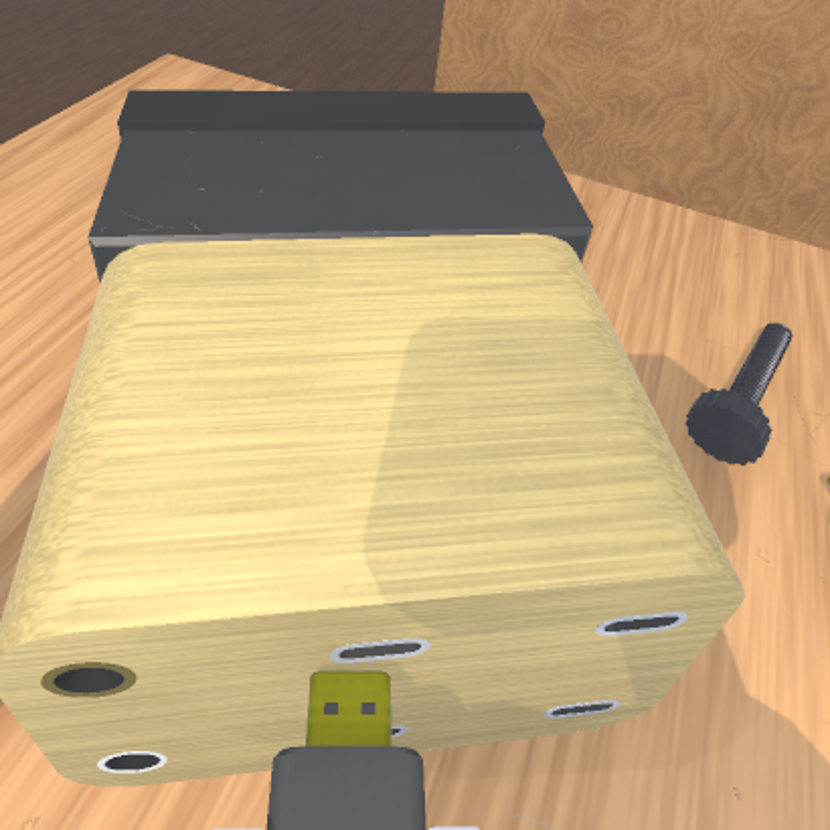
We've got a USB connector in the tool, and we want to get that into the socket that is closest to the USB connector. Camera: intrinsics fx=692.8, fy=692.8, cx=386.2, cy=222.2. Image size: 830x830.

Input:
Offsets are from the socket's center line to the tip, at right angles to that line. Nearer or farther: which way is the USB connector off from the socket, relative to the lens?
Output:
Farther

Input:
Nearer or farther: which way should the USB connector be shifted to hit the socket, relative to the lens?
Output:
Nearer

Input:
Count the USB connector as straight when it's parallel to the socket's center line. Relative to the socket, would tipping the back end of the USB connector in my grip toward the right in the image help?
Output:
Yes

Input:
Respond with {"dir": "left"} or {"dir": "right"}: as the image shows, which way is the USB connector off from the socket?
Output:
{"dir": "left"}

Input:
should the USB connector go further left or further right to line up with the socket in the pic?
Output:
further right

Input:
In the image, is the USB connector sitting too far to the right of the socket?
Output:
No
